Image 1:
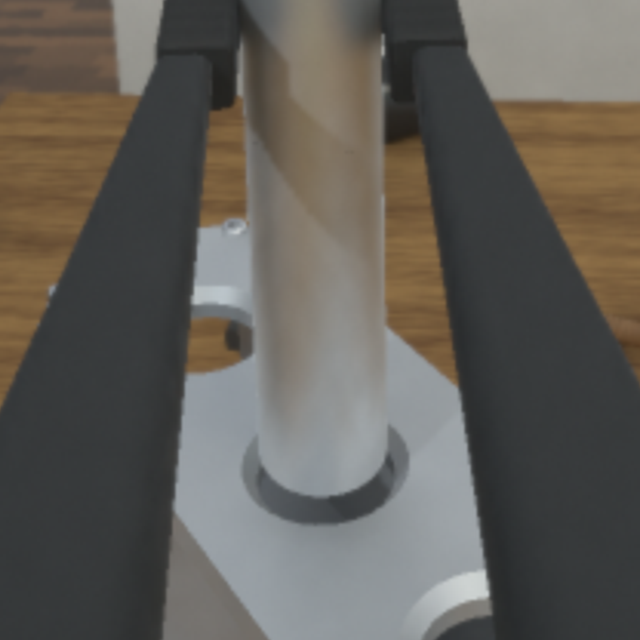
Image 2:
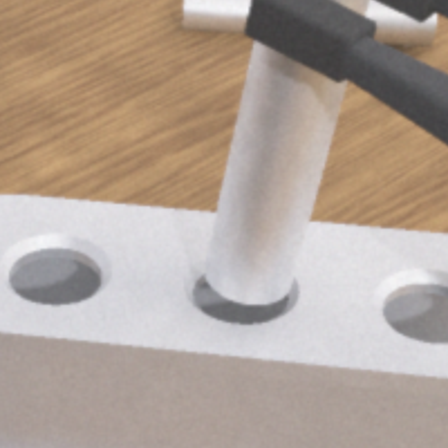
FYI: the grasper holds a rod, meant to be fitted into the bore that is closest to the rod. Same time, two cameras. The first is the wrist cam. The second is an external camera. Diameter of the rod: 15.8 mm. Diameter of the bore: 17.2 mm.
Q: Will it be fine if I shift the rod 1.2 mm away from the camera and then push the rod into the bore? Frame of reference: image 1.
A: Not yet. Swing the rod's tail end 6° away from the camera, pivoting on its lower end. Then make that move, and guide it straight in.
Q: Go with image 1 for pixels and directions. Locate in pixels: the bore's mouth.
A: [325, 462]
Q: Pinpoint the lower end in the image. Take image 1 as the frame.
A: [322, 444]
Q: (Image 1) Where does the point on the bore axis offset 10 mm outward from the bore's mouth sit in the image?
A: [321, 389]
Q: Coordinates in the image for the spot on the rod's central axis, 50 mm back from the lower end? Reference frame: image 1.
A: [312, 80]
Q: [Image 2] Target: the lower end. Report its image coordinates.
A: [247, 275]
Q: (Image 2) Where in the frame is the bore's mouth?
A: [241, 286]
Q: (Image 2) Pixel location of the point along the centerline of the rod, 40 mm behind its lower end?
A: [294, 88]
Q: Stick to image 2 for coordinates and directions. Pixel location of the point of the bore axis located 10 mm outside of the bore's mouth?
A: [246, 242]
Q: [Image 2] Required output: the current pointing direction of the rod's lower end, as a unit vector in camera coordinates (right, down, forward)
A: [-0.09, 0.71, 0.70]
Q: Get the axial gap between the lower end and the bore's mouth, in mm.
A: 3.4 mm
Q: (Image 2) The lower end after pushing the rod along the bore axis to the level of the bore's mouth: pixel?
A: [246, 290]
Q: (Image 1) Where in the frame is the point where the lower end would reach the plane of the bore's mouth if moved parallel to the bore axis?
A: [324, 469]
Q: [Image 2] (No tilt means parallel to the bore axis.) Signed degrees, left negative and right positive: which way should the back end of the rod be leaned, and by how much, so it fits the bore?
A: -6°
